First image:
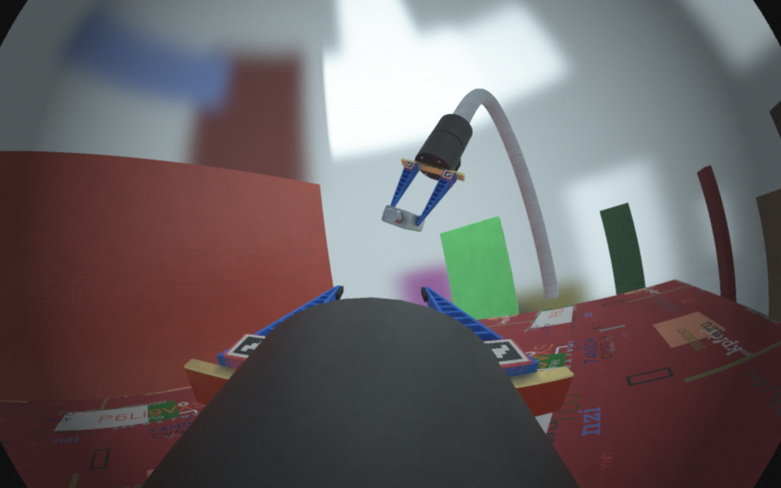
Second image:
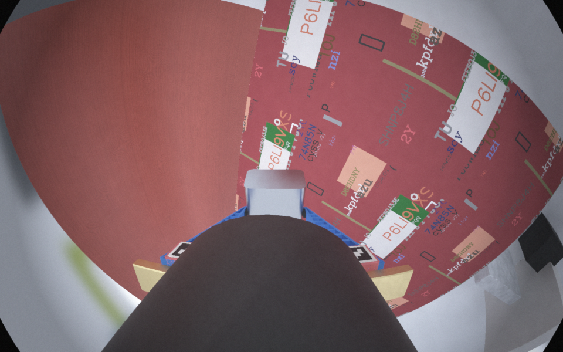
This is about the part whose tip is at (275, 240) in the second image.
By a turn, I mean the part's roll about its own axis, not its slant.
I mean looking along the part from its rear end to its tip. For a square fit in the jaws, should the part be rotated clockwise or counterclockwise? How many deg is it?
0°

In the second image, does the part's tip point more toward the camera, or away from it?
away

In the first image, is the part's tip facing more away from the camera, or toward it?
toward

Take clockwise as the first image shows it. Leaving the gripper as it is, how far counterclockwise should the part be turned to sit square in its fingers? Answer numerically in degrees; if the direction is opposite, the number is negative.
0
